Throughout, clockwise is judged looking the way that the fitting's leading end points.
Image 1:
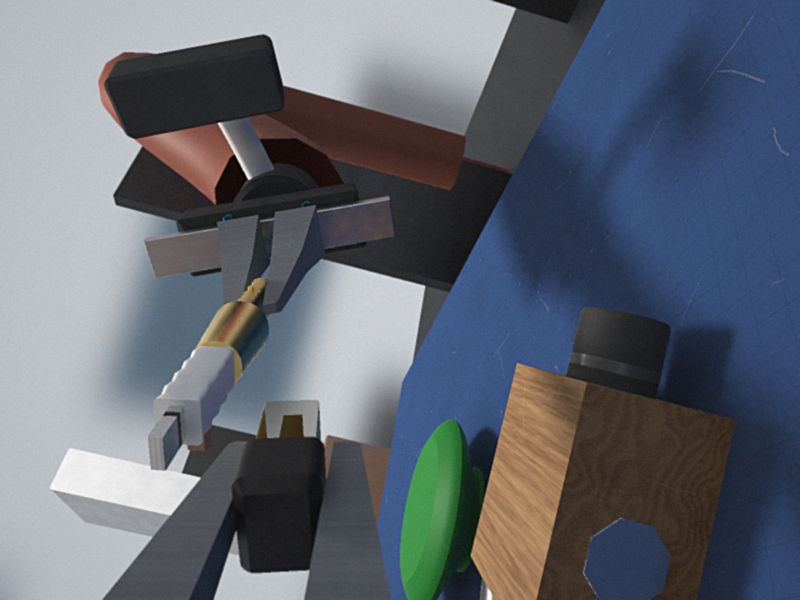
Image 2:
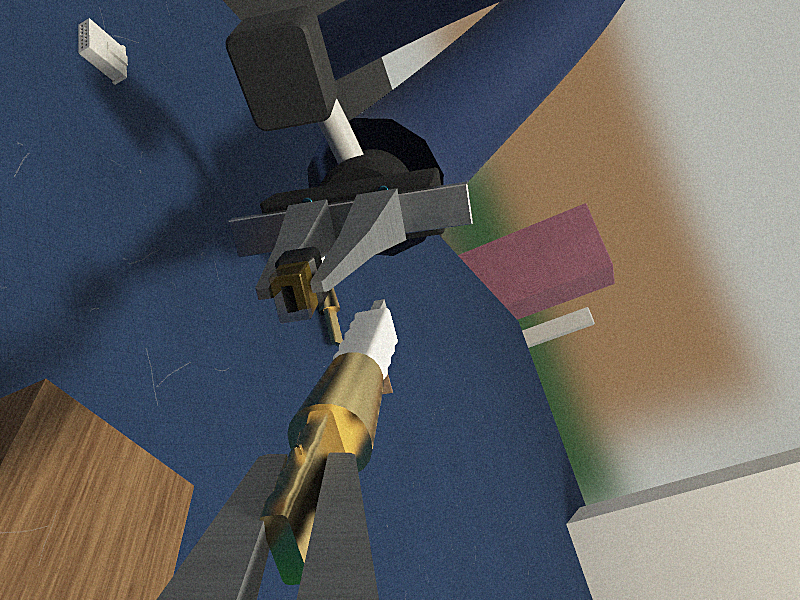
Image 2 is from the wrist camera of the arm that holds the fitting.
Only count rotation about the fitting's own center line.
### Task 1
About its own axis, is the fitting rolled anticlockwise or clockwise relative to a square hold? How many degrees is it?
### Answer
Anticlockwise, 12°
